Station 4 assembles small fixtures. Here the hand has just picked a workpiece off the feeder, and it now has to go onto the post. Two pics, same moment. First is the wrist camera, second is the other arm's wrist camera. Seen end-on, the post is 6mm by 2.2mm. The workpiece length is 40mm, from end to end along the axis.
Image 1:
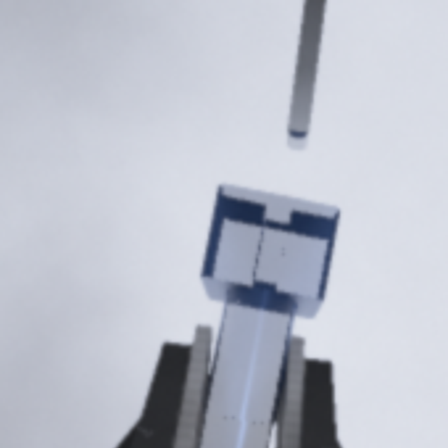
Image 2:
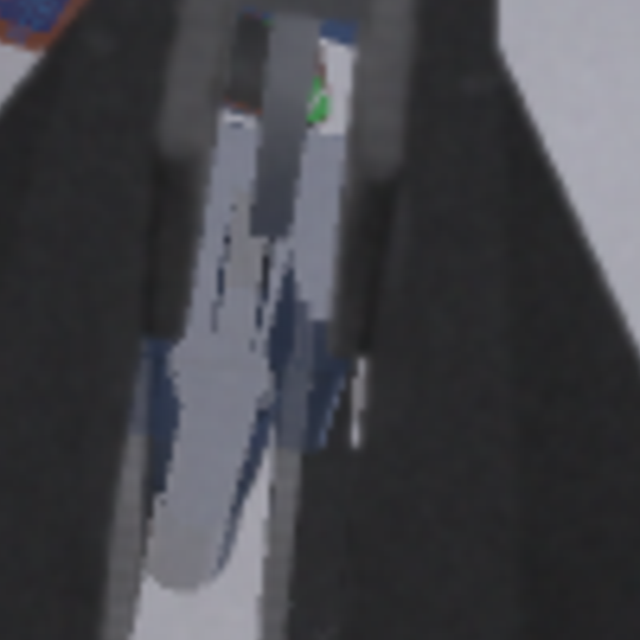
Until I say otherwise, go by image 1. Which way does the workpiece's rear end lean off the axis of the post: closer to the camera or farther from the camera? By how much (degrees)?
4° closer
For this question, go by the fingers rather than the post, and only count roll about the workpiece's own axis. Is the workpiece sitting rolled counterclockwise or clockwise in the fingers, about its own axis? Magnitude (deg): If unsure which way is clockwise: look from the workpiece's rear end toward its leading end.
1° counterclockwise
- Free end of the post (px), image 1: x=296, y=144
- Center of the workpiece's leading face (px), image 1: x=278, y=214
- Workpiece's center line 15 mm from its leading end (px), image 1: x=251, y=356
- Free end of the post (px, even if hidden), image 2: x=275, y=191
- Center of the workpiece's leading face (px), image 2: x=251, y=239
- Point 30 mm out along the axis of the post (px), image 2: x=246, y=412
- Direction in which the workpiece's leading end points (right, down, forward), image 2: [0.23, -0.64, -0.73]
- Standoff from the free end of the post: 7 mm
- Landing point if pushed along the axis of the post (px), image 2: x=258, y=178
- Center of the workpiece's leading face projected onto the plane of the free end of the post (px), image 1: x=287, y=144
